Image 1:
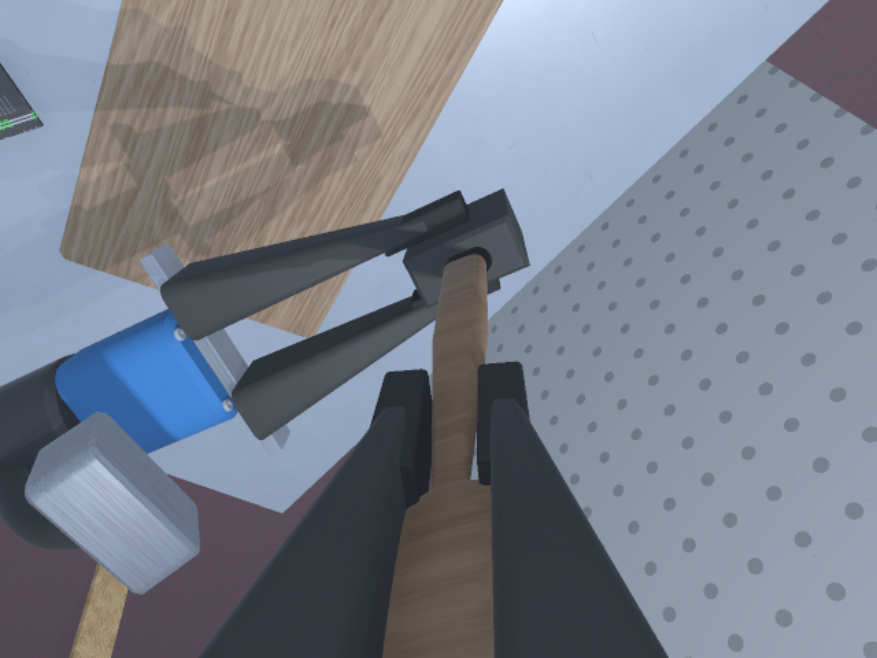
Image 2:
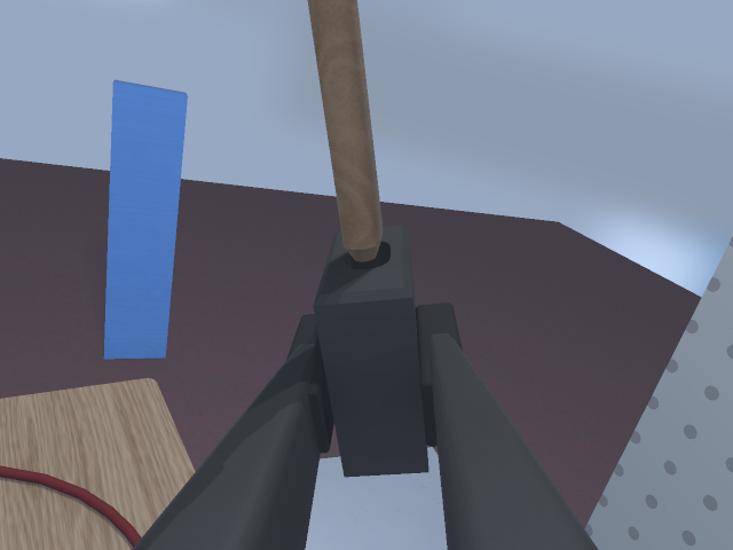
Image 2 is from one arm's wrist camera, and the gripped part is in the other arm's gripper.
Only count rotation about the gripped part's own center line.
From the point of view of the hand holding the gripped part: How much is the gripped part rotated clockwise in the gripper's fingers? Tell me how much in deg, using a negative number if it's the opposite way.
-16

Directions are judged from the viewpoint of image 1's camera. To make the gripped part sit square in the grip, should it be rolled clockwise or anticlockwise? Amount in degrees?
Clockwise, 16 degrees

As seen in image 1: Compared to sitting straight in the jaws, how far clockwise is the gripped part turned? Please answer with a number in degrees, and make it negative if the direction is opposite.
-16

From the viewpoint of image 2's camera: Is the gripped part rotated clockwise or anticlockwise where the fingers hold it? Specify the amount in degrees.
Anticlockwise, 16 degrees
